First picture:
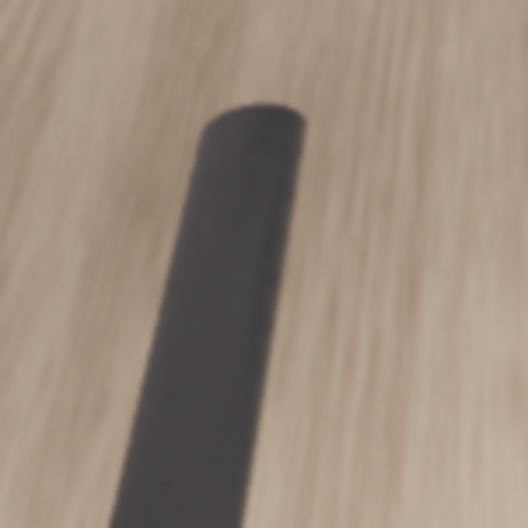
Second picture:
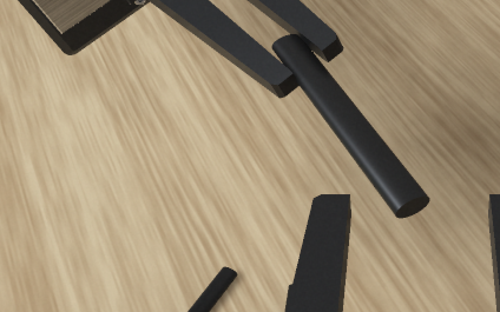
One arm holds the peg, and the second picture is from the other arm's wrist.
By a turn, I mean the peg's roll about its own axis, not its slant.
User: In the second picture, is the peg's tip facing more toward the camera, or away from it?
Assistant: toward
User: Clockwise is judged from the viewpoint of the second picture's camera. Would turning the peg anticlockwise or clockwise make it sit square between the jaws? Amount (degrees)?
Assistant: 20° anticlockwise
